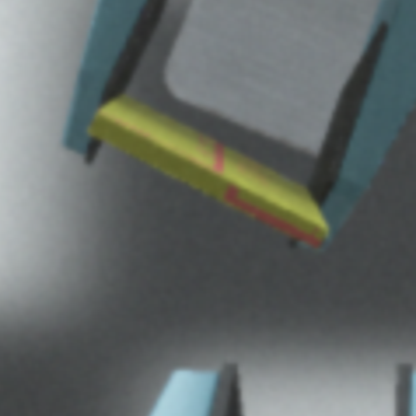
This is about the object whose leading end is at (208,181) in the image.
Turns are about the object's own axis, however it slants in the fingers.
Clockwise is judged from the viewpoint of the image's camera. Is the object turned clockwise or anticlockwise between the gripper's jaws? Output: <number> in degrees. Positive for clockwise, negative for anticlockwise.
4.6
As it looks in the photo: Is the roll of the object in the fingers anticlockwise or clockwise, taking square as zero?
clockwise
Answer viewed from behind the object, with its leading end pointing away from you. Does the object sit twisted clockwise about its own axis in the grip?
no
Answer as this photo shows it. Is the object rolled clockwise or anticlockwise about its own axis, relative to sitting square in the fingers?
clockwise
